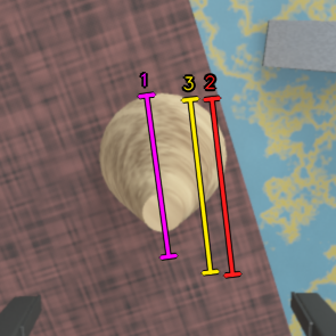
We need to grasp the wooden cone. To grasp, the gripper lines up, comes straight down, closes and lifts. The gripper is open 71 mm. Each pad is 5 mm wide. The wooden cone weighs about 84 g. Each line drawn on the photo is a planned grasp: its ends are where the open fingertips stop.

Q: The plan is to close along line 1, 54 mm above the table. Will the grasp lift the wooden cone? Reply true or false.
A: true
